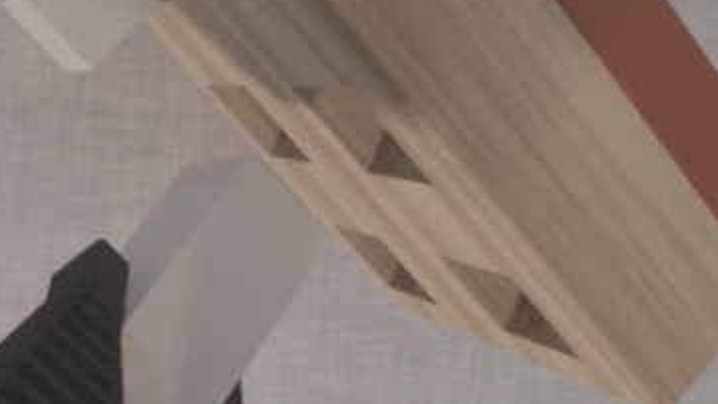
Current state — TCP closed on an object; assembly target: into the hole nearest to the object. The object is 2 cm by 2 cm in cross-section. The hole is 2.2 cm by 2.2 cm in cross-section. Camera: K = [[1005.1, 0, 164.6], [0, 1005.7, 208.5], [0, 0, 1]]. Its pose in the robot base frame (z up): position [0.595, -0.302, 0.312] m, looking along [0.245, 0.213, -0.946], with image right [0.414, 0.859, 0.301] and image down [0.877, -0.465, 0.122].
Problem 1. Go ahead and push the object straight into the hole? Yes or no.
No. Tilt the object's rear end 7.0 degrees to the left and 14.1 degrees further from the camera, pivoting on its tip. Shift the object 0.0049 m to the right and 0.0020 m further from the camera. Then push it straight in.
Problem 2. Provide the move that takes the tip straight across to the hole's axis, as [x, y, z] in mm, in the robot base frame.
[5.0, 1.7, -0.1]
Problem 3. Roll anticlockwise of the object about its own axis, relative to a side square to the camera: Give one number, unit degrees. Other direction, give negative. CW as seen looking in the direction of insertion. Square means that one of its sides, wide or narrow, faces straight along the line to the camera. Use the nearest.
-24.7
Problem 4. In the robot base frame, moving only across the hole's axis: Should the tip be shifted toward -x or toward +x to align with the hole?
+x
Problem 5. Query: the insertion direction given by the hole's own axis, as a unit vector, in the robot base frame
[-0.32, 0.95, 0.00]
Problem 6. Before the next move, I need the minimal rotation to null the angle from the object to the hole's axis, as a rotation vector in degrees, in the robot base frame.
[15, 5, -1]
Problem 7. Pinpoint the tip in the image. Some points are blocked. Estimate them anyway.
(259, 197)
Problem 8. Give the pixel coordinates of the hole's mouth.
(359, 133)
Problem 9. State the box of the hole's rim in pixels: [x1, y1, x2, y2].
[291, 85, 434, 185]
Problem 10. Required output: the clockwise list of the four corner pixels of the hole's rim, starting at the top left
(291, 85), (350, 86), (434, 185), (366, 173)
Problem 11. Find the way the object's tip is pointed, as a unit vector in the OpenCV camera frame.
[0.56, -0.74, 0.37]
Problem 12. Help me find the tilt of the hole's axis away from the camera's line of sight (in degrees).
72.2 degrees
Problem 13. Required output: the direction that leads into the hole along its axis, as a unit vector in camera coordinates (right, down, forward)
[0.68, -0.72, 0.13]
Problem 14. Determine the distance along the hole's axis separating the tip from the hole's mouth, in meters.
0.0201 m
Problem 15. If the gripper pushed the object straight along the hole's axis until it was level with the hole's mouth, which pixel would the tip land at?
(340, 111)
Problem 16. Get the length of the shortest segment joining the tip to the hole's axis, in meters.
0.0053 m
